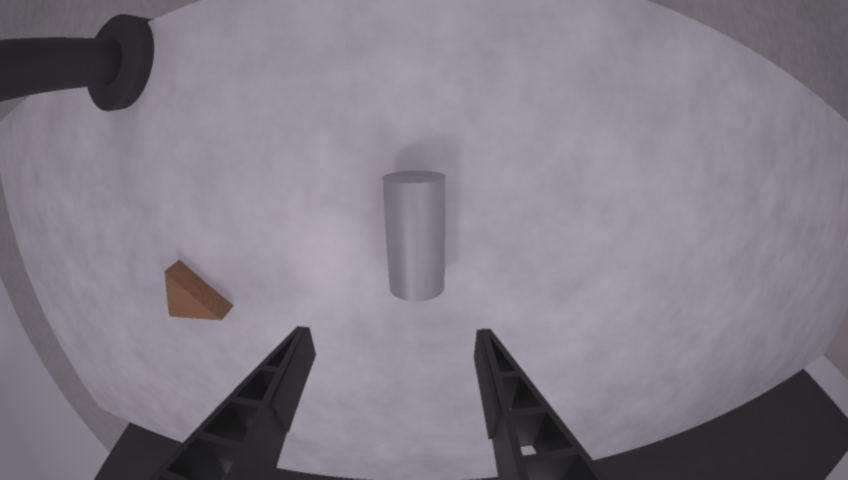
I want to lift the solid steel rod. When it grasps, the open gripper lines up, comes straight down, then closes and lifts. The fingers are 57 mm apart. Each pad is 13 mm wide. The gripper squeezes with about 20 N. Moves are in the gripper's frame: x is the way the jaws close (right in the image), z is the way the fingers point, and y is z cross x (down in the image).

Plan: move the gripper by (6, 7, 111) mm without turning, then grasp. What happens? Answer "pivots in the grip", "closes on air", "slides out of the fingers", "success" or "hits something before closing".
slides out of the fingers
